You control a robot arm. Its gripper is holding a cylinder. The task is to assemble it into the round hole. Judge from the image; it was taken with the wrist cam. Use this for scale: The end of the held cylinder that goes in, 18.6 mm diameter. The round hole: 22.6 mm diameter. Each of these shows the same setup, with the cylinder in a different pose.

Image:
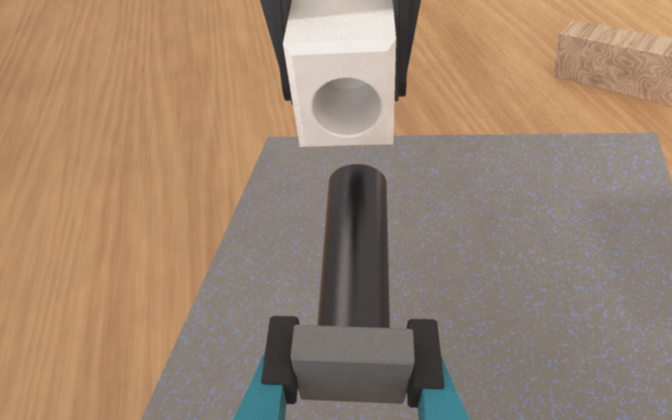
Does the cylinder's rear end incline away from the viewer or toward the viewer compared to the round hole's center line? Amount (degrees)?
2° away

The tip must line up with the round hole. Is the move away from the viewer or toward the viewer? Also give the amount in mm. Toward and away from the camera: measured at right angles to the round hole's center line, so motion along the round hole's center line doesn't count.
14 mm toward

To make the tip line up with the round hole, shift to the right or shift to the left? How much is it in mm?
4 mm left

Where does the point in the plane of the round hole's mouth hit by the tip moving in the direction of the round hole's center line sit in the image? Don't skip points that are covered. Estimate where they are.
(357, 143)

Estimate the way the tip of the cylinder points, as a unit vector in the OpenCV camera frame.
[0.05, -0.77, 0.63]

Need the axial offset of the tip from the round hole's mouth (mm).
20

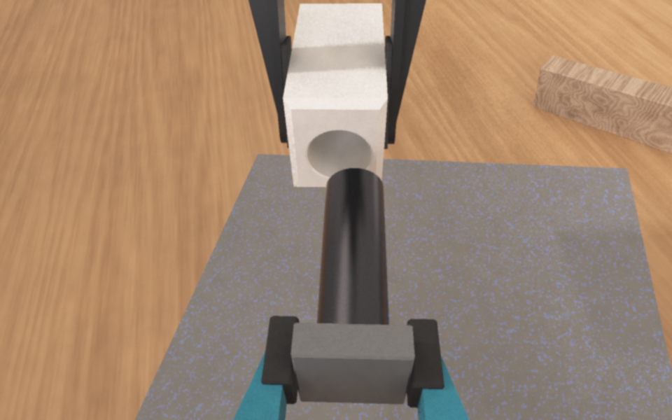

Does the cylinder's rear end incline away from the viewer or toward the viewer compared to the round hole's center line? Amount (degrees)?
0°

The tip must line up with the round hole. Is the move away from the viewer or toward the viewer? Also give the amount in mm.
2 mm away

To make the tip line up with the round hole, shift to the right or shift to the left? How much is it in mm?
5 mm left

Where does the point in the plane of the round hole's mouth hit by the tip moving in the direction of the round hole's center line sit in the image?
(355, 153)

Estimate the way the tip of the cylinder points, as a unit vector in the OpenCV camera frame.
[0.03, -0.75, 0.67]

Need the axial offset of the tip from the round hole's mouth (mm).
17

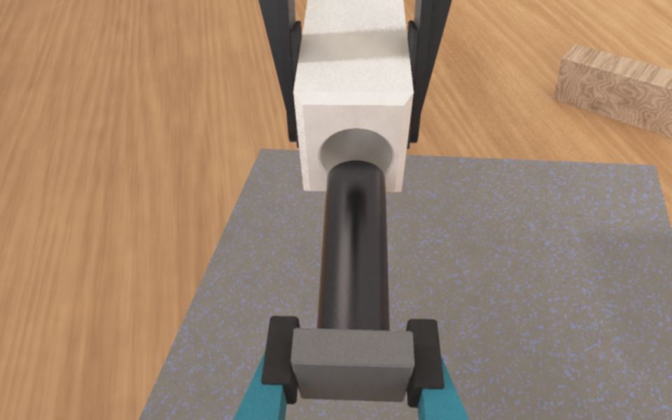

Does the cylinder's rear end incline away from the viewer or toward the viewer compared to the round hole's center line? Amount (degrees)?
4° away

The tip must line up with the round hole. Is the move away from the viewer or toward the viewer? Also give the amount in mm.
7 mm toward

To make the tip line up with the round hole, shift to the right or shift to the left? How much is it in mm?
0 mm

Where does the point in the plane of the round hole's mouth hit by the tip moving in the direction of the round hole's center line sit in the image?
(356, 173)

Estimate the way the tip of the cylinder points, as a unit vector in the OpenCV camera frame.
[0.04, -0.80, 0.60]

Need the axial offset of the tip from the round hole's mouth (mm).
3

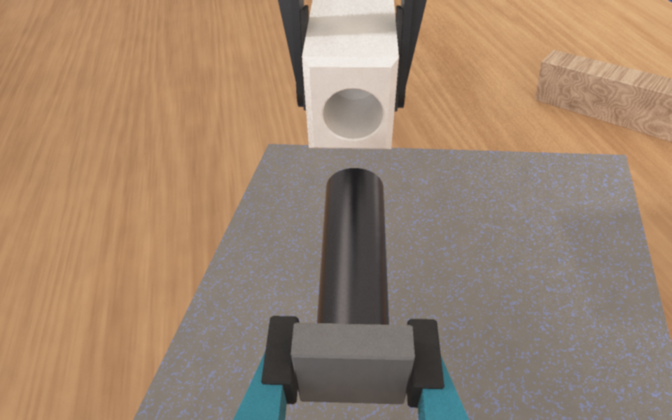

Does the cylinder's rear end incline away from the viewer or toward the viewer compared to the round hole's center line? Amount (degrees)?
2° away

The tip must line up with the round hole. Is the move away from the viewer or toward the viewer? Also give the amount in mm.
1 mm toward

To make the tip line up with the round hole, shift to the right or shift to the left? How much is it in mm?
1 mm left

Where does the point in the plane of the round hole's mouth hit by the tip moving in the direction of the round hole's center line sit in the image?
(356, 119)

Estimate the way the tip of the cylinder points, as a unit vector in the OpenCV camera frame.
[0.03, -0.75, 0.67]

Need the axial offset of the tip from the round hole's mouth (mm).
38

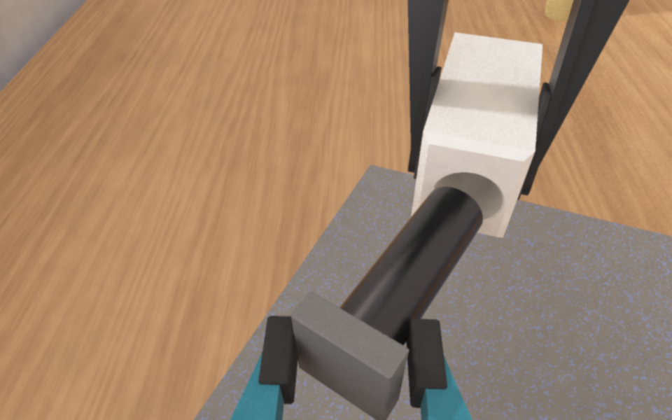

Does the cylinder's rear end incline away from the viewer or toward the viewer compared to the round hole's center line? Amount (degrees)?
1° toward

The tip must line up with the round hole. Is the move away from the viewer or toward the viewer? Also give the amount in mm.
6 mm away

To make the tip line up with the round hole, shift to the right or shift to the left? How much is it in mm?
3 mm right

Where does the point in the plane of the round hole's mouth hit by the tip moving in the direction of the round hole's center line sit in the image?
(459, 185)

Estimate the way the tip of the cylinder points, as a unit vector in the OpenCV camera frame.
[0.57, -0.60, 0.56]

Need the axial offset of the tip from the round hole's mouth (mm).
12

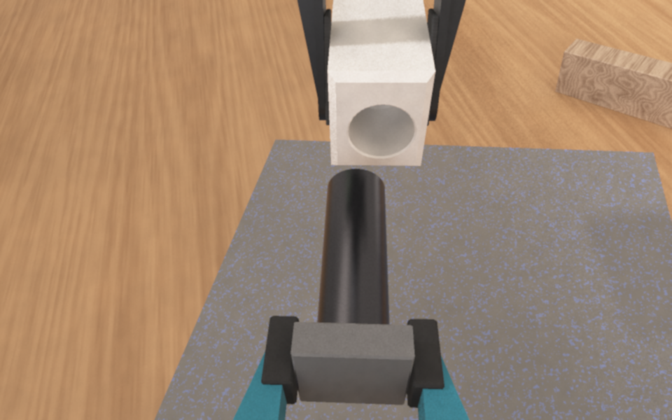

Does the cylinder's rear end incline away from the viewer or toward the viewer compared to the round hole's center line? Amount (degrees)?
1° toward

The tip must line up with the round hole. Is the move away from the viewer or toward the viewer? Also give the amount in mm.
6 mm toward

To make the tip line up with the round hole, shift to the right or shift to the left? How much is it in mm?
9 mm right

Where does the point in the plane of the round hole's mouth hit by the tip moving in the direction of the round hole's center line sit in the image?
(356, 146)

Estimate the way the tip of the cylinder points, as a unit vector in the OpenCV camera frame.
[0.04, -0.74, 0.67]

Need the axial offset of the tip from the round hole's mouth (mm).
21

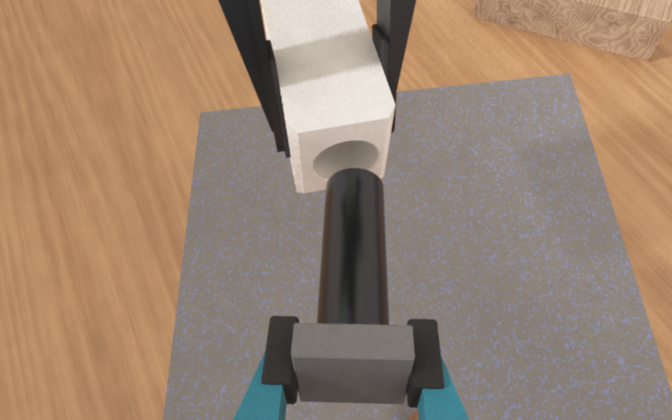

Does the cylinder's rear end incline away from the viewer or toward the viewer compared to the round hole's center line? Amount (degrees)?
15° toward

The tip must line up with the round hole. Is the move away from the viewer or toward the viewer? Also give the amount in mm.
3 mm away

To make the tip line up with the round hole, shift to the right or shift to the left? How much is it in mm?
0 mm

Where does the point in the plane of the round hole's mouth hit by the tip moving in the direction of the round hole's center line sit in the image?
(346, 157)

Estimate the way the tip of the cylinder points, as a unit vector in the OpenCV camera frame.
[0.03, -0.75, 0.67]

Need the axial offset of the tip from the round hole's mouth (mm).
13

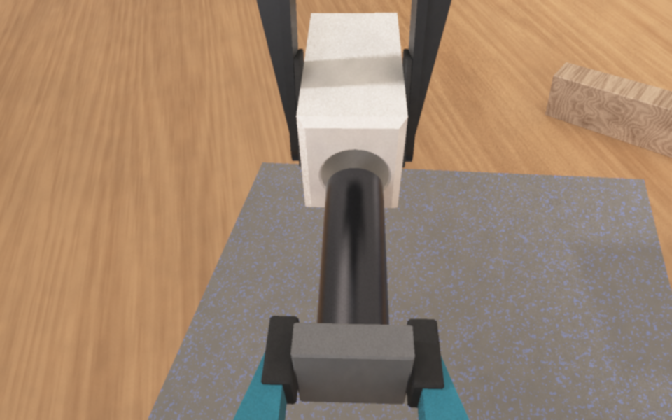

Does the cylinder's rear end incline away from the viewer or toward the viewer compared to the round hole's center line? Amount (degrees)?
0°

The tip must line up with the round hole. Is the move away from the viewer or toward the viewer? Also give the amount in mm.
0 mm

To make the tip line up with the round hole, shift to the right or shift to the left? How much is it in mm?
0 mm

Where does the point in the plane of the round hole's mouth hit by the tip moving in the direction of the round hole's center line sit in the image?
(354, 176)

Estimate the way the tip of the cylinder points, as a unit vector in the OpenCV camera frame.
[0.03, -0.75, 0.67]

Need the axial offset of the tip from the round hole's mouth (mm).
6
